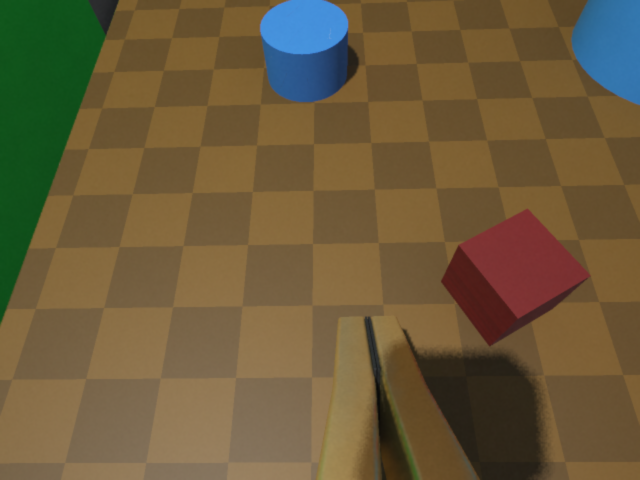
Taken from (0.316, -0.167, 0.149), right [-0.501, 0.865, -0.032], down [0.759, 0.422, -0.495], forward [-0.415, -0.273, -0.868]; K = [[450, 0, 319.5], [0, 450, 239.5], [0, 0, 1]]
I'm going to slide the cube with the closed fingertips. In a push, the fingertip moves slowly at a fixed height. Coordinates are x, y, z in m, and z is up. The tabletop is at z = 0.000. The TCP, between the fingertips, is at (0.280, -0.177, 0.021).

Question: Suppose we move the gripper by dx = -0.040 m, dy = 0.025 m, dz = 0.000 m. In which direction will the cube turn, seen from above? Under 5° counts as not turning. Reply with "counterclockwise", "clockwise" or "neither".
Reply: neither
